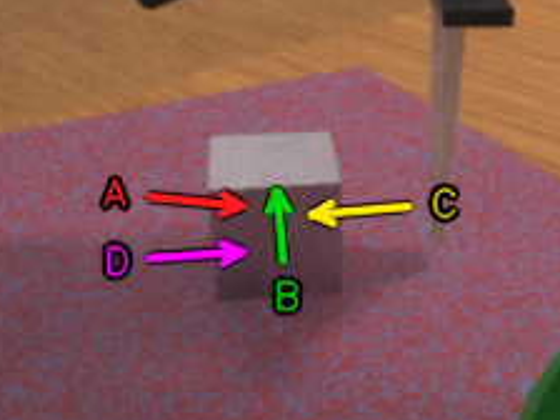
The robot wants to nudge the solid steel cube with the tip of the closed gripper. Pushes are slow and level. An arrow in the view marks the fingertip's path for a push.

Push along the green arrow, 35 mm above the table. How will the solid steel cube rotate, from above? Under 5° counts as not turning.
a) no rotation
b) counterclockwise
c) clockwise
a
